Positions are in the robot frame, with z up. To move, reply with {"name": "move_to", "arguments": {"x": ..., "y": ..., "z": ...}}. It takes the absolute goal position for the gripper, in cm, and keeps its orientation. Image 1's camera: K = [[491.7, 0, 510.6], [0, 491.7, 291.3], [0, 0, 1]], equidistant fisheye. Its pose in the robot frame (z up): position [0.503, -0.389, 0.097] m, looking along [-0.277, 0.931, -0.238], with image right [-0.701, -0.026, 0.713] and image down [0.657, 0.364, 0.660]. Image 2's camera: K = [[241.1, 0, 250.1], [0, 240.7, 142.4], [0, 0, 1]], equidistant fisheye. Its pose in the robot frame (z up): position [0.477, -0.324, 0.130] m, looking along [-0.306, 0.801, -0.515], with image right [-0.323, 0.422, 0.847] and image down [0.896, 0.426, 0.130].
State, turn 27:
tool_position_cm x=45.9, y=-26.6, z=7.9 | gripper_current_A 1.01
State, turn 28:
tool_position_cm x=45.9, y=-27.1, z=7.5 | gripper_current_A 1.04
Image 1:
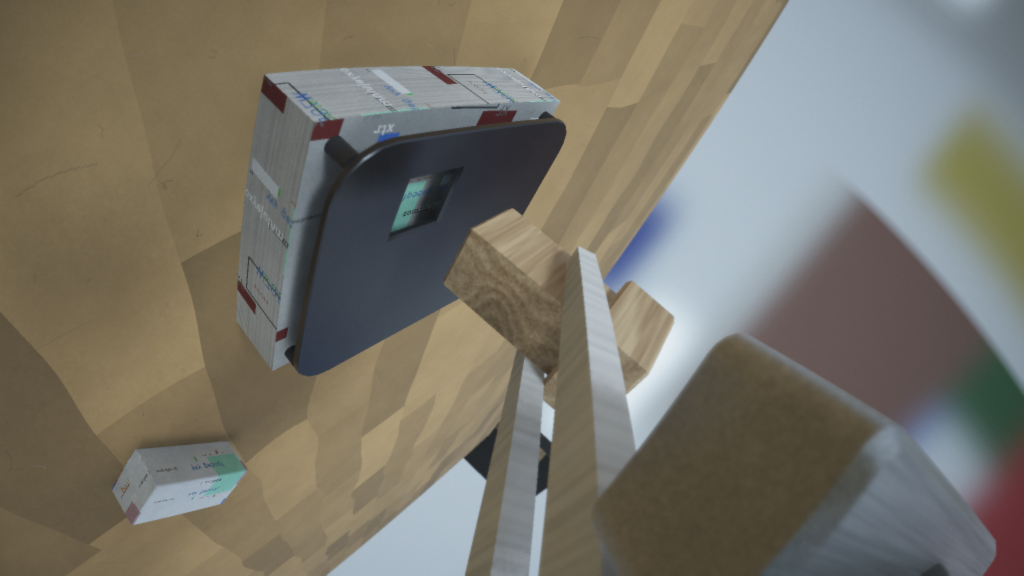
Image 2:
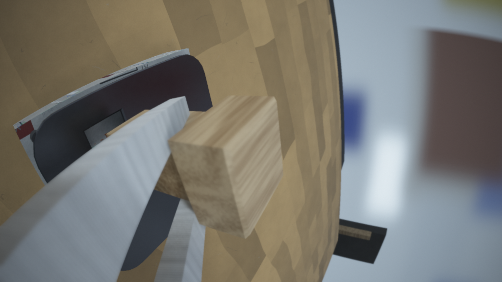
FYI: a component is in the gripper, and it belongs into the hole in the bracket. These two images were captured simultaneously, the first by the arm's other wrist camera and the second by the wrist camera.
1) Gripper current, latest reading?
1.04 A
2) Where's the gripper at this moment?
x=45.9, y=-27.1, z=7.5
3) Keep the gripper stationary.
{"name": "move_to", "arguments": {"x": 45.9, "y": -27.1, "z": 7.5}}
